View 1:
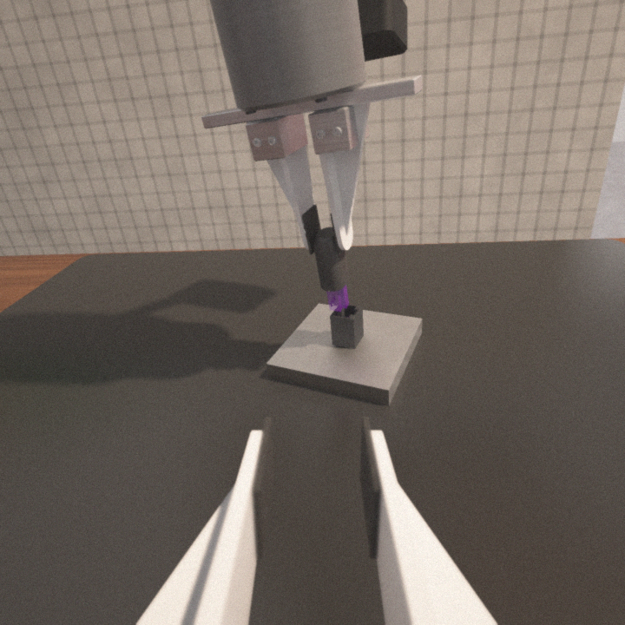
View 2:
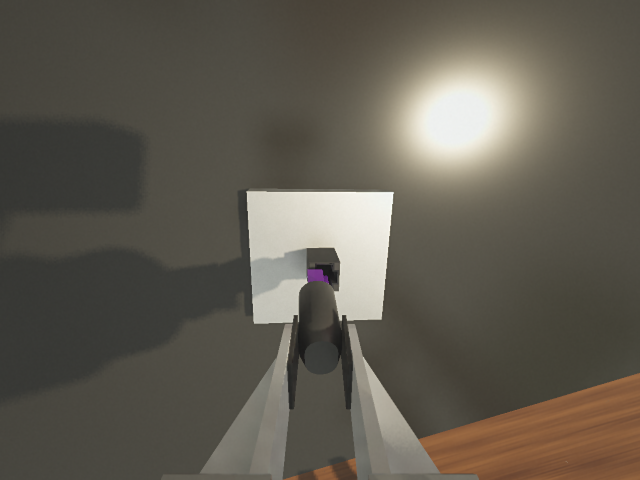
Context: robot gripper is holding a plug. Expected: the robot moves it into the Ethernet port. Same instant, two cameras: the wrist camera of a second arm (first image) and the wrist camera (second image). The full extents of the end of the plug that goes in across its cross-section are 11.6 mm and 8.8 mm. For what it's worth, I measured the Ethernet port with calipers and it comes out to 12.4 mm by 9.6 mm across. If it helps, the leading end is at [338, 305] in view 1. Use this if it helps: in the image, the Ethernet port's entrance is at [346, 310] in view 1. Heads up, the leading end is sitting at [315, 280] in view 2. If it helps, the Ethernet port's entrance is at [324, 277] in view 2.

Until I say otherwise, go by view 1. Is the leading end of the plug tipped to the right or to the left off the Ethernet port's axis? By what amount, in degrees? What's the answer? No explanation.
Right, 4.0 degrees
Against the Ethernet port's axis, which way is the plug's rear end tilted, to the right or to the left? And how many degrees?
Left, 4.0 degrees
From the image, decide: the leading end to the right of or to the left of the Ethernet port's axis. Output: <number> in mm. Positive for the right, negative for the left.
-4.1
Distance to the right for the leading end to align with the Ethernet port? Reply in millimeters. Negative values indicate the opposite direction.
+4.1
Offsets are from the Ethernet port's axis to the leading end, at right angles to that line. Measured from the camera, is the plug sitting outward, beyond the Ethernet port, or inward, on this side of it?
Outward
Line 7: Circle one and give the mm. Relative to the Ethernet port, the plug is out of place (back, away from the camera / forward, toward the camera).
Back, away from the camera, 1.7 mm
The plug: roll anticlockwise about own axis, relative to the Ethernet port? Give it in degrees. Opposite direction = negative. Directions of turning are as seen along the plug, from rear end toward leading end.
+1.6
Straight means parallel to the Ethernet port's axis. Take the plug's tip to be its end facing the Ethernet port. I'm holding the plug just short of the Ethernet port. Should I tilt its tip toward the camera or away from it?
Toward the camera.
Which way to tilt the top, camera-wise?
Away from the camera.
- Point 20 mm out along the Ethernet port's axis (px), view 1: [344, 279]
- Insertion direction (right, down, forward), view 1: [0.09, 0.87, 0.49]
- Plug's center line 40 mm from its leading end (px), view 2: [320, 344]
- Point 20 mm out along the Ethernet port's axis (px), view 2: [329, 298]
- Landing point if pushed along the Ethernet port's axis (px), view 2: [314, 277]
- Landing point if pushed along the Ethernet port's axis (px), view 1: [339, 309]
